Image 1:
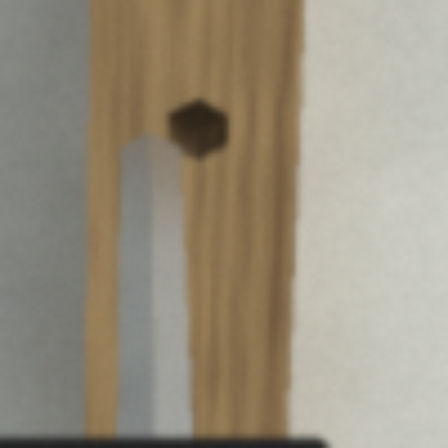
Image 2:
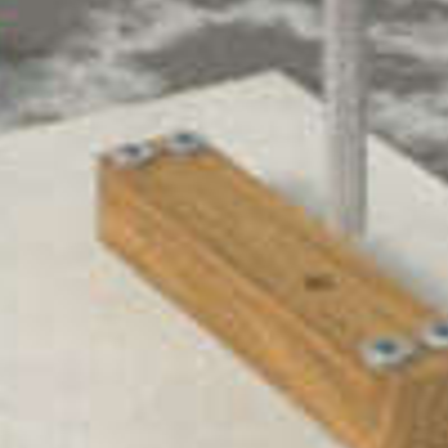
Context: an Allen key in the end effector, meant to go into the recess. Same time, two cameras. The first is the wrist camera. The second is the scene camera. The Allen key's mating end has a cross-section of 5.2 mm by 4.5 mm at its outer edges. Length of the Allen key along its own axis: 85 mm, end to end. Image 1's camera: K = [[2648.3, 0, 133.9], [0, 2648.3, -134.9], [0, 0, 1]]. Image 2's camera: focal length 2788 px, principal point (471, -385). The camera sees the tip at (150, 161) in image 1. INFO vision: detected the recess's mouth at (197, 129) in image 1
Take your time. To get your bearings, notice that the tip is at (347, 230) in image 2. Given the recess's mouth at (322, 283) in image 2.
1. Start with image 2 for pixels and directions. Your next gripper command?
Swing the Allen key's tail end 2.5° farther from the camera, pivoting on its tip. Shift the Allen key 3.0 mm left and 1.7 mm closer to the camera. Then push it straight in.

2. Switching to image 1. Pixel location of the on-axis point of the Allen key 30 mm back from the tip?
(153, 346)

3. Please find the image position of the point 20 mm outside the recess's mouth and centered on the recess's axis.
(190, 244)

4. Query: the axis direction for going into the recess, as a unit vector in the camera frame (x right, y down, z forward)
[0.05, -0.32, 0.95]

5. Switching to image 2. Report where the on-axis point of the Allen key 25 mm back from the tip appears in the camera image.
(345, 51)

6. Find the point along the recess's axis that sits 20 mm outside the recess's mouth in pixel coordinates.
(325, 138)

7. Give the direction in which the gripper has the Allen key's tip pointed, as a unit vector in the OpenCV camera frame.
[-0.01, 0.96, 0.28]

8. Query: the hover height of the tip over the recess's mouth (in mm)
6.6 mm

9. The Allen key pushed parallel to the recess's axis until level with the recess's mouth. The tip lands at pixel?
(345, 277)

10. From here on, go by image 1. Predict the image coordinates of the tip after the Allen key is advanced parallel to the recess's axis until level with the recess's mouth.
(154, 126)

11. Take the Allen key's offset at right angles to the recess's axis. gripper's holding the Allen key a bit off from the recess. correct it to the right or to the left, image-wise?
to the right

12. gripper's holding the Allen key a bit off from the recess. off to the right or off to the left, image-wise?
to the left
